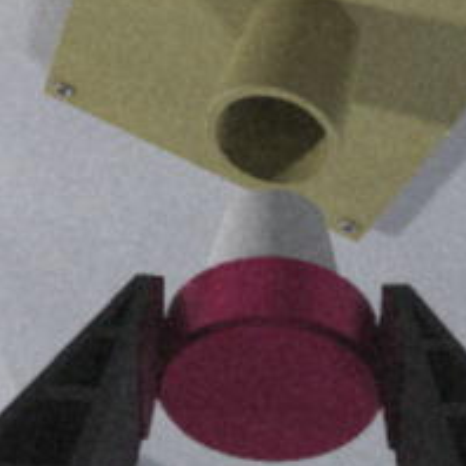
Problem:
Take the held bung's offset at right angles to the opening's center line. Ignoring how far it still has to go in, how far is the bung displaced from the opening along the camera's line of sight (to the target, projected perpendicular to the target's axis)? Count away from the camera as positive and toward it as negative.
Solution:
-1.1 mm
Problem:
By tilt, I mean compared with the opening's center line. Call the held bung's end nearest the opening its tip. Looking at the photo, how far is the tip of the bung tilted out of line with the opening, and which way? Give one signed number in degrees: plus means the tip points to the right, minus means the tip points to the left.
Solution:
-10°
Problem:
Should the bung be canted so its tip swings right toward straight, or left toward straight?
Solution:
Right
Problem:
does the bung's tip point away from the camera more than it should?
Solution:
yes
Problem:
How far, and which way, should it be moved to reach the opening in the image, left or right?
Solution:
5.2 mm left
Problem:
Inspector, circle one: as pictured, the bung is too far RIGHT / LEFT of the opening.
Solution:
Right
